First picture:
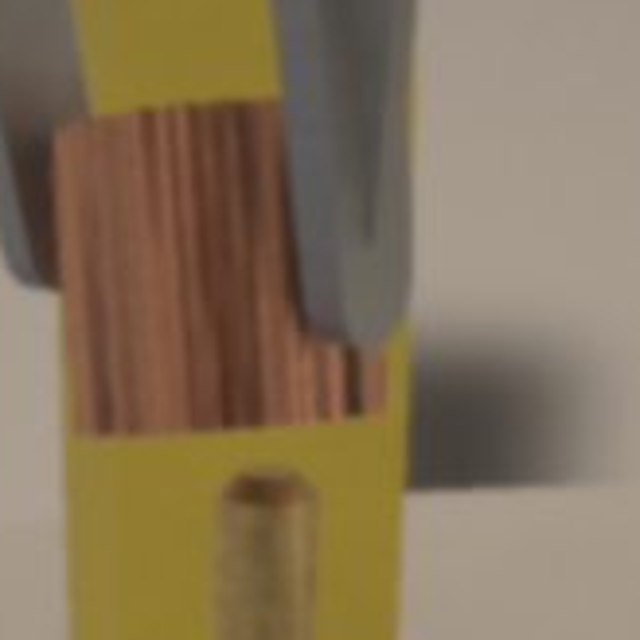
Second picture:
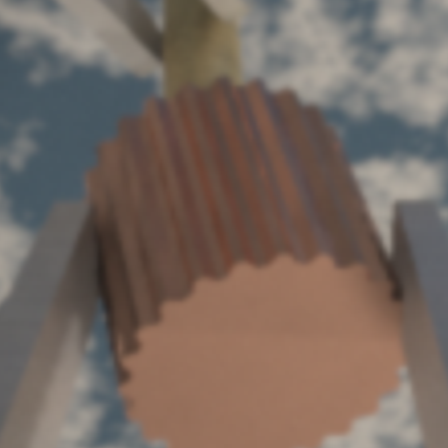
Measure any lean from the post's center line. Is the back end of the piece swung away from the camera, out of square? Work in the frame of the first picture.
Yes
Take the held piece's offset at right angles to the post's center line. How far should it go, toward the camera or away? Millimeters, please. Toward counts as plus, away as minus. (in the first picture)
-3.7 mm
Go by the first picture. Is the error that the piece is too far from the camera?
No
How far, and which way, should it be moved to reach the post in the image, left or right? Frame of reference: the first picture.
3.0 mm right
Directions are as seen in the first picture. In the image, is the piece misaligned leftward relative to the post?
Yes
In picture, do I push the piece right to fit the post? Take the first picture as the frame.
Yes
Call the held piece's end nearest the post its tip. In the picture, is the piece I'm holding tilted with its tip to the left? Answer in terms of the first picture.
No
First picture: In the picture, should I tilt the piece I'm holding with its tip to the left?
Yes
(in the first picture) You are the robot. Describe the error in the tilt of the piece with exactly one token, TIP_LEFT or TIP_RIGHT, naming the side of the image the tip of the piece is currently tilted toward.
TIP_RIGHT
